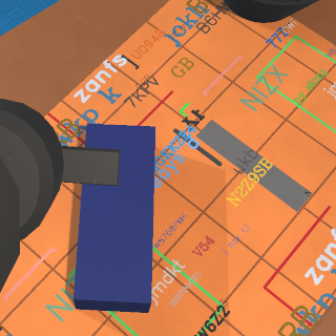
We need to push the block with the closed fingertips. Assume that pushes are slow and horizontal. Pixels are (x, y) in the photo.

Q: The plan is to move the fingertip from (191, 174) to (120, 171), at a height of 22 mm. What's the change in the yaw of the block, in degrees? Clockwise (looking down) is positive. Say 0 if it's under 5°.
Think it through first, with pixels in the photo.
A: In the photo, it goes mostly left.
The center of mass is at (116, 215).
The push's line passes above the center of mass.
Pushing left, above the center of mass, turns it counterclockwise.
Answer: -22
